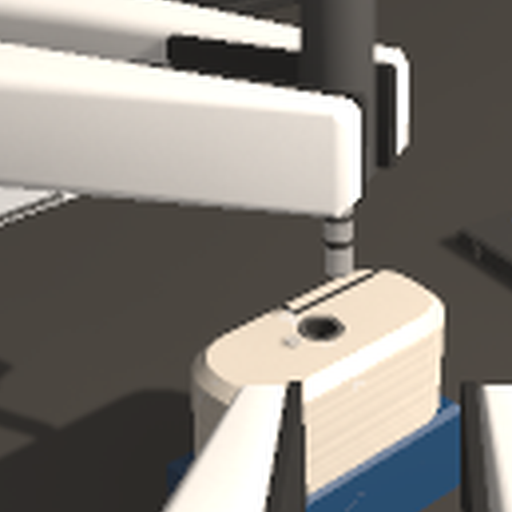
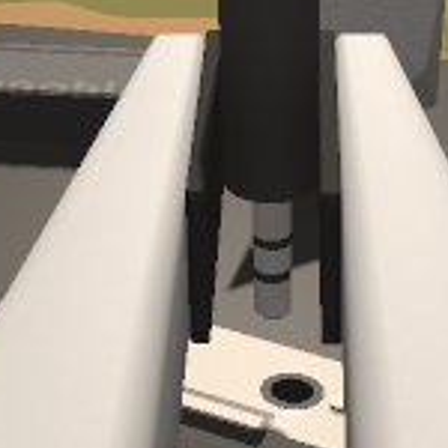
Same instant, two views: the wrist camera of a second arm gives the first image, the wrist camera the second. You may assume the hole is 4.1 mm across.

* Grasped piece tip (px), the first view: (338, 273)
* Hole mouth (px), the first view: (320, 328)
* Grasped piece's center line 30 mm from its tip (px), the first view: (337, 46)
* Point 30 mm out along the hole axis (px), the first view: (325, 114)
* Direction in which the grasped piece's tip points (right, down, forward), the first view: [0.02, 0.88, 0.48]
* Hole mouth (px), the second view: (292, 391)
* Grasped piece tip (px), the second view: (273, 312)
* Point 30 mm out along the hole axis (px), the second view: (304, 95)
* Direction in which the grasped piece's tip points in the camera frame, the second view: [0.04, 0.94, 0.34]
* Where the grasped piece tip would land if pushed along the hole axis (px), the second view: (270, 381)
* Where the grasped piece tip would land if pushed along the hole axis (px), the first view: (337, 322)
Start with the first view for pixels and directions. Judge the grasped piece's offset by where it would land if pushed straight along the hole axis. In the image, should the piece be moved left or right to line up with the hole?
Left
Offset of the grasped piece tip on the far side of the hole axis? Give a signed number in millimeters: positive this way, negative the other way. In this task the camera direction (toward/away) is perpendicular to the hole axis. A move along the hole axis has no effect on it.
1
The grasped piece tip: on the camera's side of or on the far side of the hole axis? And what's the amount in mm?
Far side, 1 mm
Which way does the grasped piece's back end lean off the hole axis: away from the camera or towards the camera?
Away
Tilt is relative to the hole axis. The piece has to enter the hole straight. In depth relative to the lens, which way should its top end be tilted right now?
Toward the lens
